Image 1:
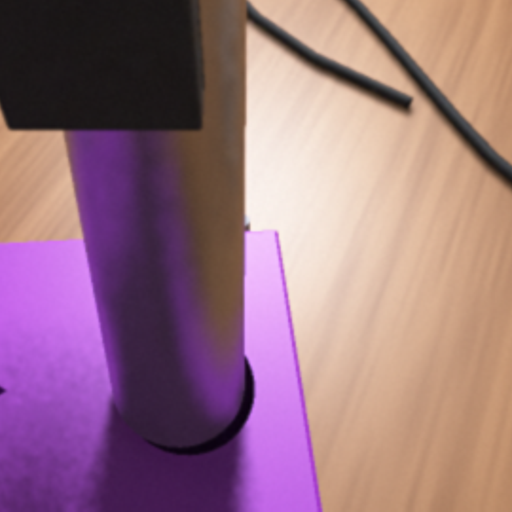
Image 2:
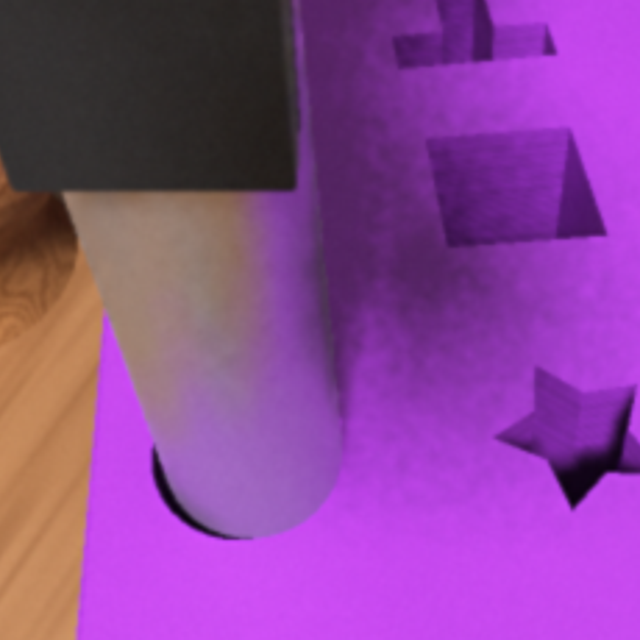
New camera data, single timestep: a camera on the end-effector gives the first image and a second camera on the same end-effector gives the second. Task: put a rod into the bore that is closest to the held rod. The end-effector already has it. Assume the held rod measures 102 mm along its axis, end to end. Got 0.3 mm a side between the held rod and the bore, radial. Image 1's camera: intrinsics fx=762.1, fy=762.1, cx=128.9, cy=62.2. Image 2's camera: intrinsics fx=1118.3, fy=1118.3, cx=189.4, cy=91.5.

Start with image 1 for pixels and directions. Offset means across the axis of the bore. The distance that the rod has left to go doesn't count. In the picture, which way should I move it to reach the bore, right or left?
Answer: right
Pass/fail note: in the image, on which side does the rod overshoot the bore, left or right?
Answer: Left
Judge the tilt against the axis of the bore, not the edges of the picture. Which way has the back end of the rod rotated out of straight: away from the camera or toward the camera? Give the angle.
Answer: Away from the camera, 5°
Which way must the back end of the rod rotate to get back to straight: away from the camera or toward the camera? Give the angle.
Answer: Toward the camera, 5°
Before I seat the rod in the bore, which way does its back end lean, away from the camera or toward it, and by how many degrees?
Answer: Away from the camera, by 5 degrees.
